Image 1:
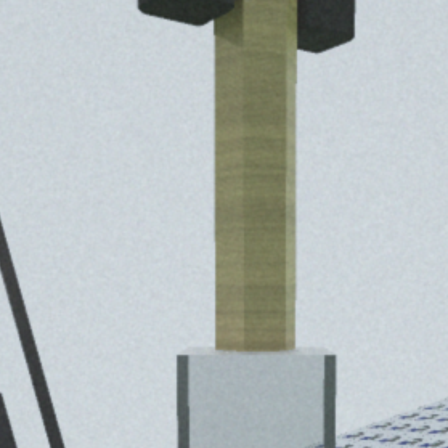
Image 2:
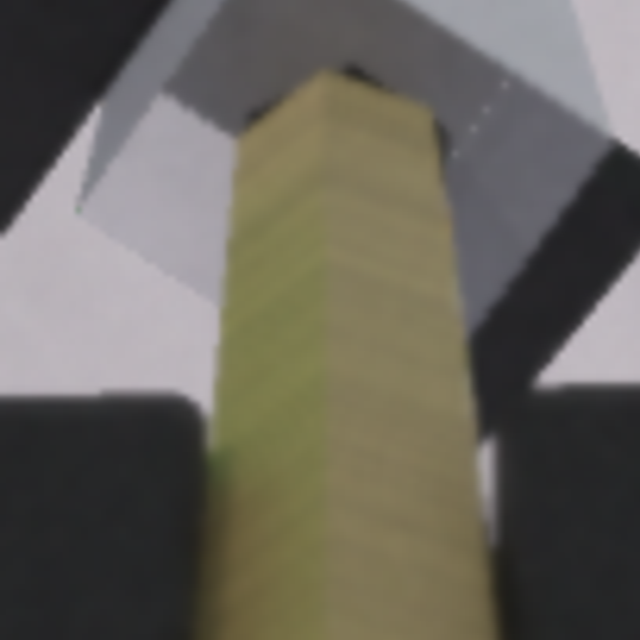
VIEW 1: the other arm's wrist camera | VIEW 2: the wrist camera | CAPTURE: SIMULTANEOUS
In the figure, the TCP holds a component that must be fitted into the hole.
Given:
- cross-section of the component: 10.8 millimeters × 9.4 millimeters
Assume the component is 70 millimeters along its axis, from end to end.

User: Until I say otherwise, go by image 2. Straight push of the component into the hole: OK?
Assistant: Not yet. Twist the component 14° clockwise, as seen from its rear end. Then guide it straight in.
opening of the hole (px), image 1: [256, 350]
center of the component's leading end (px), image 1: [255, 349]
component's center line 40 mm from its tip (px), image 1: [255, 34]
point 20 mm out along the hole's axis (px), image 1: [256, 195]
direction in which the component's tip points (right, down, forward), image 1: [0.00, 1.00, 0.08]
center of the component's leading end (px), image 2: [342, 177]
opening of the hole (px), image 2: [343, 177]
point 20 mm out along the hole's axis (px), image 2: [347, 319]
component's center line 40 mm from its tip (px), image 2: [350, 508]
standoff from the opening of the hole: 0.2 mm
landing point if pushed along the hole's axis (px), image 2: [342, 176]
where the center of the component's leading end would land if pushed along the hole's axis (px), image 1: [255, 350]
